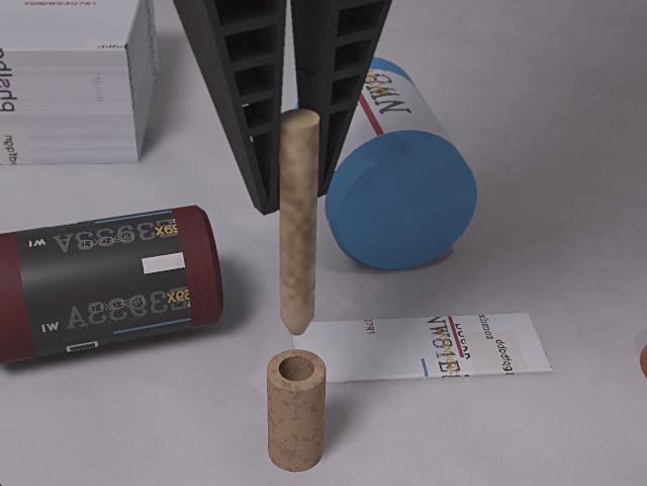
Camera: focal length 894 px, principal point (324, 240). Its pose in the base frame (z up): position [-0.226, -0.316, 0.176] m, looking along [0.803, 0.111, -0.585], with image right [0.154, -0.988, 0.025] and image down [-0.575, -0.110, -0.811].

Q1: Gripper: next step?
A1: It's lined up and straight, so slide it straight in.

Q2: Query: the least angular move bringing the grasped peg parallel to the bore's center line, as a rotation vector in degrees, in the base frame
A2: [0, 0, 0]

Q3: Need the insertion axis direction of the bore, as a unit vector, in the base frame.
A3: [0.00, 0.00, -1.00]

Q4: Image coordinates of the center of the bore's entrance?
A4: (296, 368)

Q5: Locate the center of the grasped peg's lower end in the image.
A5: (296, 329)

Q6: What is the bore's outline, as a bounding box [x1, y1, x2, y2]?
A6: [278, 356, 314, 381]

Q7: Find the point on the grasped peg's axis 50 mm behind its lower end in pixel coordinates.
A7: (298, 137)

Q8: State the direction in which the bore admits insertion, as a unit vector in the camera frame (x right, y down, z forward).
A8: [-0.03, 0.81, 0.58]

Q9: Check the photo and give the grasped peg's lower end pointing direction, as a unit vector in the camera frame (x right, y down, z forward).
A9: [-0.03, 0.81, 0.59]

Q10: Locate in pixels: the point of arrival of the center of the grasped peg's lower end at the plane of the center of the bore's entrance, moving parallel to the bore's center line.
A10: (296, 368)

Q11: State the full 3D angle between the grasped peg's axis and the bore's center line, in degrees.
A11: 0°
